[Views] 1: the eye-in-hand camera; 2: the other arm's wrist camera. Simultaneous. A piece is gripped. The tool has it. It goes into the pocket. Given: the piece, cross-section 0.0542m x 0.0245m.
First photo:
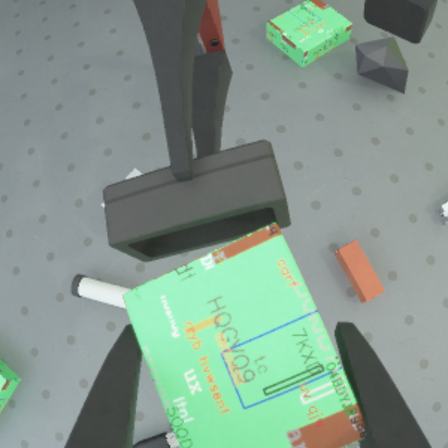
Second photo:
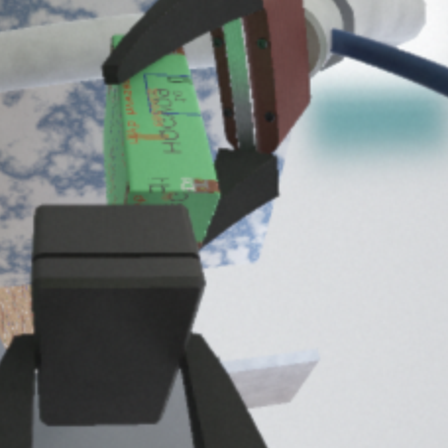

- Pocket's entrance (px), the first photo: (205, 234)
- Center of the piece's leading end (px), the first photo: (205, 266)
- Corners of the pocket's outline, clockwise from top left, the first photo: (125, 244), (272, 206), (278, 226), (151, 258)
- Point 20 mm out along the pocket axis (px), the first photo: (214, 285)
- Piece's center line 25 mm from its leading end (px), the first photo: (233, 335)
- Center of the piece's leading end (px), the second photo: (160, 249)
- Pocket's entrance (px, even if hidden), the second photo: (104, 295)
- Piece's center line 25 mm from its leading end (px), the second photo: (151, 183)
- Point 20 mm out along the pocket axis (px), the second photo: (100, 243)
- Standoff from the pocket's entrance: 16.1 mm
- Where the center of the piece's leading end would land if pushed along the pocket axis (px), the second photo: (167, 291)
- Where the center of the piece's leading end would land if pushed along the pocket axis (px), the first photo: (196, 221)
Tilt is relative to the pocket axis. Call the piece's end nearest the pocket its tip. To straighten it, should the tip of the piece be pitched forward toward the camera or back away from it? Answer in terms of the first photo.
The tip should be pitched forward toward the camera.
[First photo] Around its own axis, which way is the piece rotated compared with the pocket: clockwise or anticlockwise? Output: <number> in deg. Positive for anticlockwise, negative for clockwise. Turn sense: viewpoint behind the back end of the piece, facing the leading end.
0.0
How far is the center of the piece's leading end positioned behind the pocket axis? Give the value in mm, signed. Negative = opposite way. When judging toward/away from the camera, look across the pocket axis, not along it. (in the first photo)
-17.2
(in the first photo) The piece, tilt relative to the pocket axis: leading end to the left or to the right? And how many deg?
11.4° left
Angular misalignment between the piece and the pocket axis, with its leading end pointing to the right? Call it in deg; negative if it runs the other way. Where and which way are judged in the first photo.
-11.4
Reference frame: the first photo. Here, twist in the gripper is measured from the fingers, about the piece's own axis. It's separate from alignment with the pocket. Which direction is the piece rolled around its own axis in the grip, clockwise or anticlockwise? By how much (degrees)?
15.6° anticlockwise
